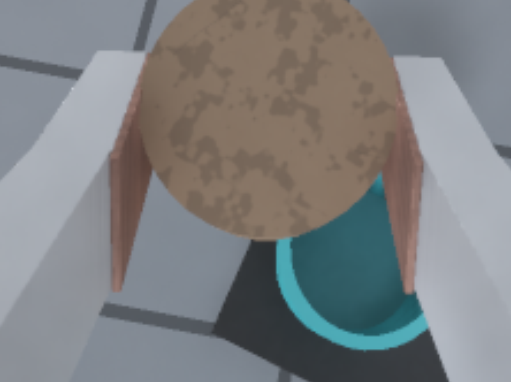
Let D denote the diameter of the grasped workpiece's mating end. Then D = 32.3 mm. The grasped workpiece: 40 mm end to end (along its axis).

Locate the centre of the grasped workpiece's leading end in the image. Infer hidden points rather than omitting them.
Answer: (268, 148)
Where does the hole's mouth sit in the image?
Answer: (368, 247)
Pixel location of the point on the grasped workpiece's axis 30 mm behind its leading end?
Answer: (269, 112)
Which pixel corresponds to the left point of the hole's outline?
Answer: (290, 247)
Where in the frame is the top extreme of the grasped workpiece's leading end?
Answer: (270, 74)
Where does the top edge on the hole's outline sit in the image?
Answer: (366, 166)
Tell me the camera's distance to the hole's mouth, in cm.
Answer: 19.5 cm
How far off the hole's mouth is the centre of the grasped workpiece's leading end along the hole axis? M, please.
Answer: Unclear from nearly end-on: probably 0.0350 to 0.0550 m. A look from the side would help.
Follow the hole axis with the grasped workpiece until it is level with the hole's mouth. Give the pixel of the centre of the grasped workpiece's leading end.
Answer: (267, 179)
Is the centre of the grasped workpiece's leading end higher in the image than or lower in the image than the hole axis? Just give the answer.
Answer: higher
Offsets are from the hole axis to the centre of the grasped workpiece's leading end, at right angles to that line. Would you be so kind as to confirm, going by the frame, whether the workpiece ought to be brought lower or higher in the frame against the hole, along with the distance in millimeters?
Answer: Lower, 13.5 mm
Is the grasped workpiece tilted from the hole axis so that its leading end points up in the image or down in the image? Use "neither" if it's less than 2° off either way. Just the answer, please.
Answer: neither
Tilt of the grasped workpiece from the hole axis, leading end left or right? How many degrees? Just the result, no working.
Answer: 0°
